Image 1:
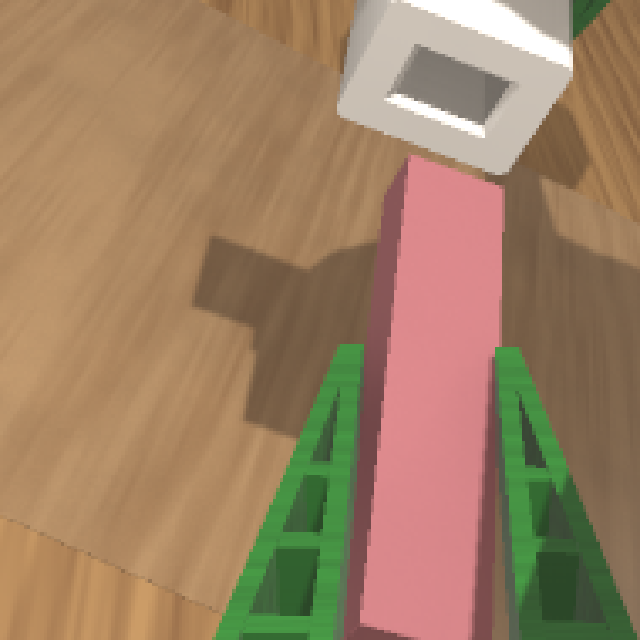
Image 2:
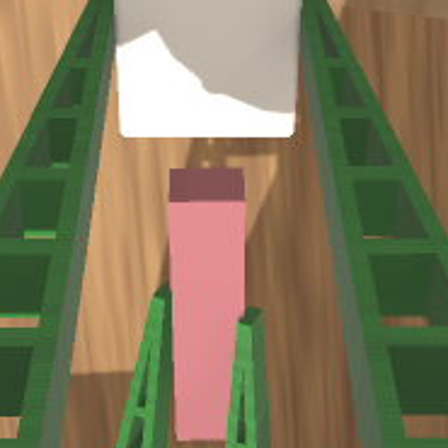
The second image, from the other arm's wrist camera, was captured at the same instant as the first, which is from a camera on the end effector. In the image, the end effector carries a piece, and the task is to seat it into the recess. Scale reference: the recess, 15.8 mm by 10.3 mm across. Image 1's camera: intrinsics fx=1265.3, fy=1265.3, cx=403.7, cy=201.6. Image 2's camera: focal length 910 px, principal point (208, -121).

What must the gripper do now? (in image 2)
It's lined up and straight, so slide it straight in.
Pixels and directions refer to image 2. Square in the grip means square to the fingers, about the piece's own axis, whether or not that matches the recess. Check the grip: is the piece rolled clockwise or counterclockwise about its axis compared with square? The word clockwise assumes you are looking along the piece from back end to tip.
clockwise
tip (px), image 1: (443, 191)
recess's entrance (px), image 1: (451, 92)
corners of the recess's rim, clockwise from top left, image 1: (419, 51), (510, 87), (482, 131), (394, 97)
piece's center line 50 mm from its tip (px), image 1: (421, 481)
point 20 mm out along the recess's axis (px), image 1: (444, 177)
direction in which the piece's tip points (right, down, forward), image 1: [0.07, -0.70, 0.71]
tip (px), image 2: (206, 184)
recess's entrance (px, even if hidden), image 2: (206, 91)
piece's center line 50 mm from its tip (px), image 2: (208, 354)
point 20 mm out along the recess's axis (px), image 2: (206, 172)
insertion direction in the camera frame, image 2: [0.00, -0.91, -0.41]
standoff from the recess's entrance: 23 mm
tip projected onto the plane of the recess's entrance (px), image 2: (207, 91)
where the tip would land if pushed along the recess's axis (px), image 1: (451, 92)
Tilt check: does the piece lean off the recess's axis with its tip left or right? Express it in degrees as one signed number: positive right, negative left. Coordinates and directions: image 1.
0
